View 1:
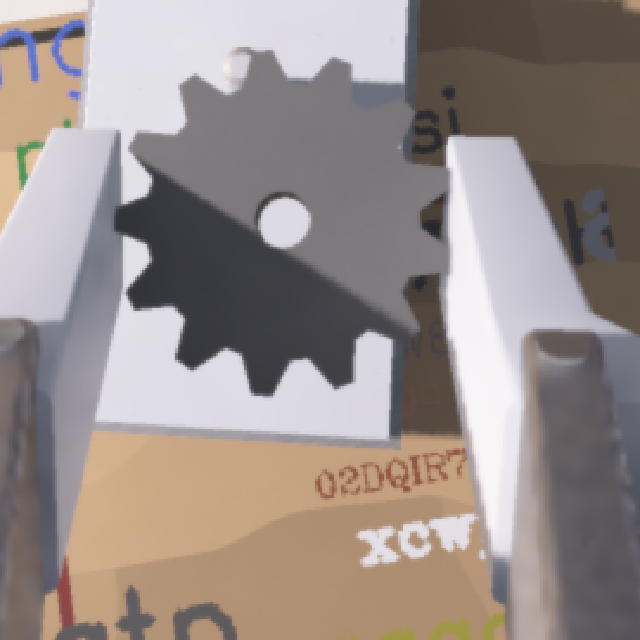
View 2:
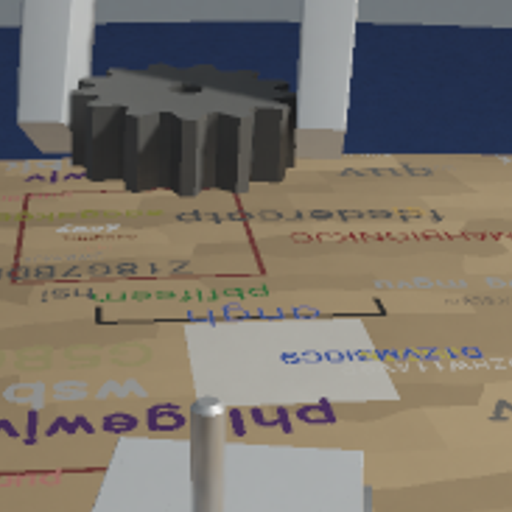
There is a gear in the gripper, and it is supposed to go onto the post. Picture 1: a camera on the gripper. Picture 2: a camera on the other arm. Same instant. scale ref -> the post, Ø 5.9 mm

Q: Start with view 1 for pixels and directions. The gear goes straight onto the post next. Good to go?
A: No. Move the gear 6.0 mm left and 23.2 mm toward the top of the picture. Then slide it straight on.
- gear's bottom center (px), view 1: (285, 224)
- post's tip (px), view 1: (242, 66)
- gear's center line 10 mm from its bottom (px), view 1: (283, 220)
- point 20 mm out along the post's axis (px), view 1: (239, 47)
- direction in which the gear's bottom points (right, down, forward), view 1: [0.03, 0.21, 0.98]
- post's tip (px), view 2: (208, 401)
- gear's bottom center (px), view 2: (182, 160)
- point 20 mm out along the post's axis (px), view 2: (208, 288)
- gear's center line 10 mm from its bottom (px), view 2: (184, 104)
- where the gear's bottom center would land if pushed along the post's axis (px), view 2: (182, 342)
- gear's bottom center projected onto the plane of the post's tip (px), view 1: (284, 228)
